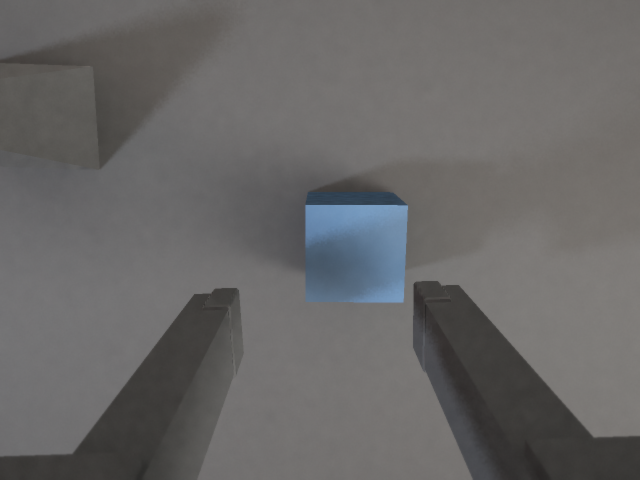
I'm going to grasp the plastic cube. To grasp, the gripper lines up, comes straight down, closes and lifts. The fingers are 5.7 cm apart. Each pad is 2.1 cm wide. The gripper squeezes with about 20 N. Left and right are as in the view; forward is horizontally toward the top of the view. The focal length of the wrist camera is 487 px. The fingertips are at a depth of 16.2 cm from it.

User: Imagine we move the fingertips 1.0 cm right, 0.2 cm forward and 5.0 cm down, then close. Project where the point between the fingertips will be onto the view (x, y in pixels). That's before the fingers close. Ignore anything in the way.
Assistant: [349, 271]

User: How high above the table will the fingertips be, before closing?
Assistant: 1.0 cm

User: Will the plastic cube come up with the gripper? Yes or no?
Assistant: Yes

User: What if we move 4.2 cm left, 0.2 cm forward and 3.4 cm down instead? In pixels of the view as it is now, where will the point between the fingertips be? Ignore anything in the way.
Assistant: [220, 281]

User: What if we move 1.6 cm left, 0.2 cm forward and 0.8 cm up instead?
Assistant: [276, 322]

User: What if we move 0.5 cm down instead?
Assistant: [325, 313]

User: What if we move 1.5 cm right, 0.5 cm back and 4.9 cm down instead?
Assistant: [359, 286]
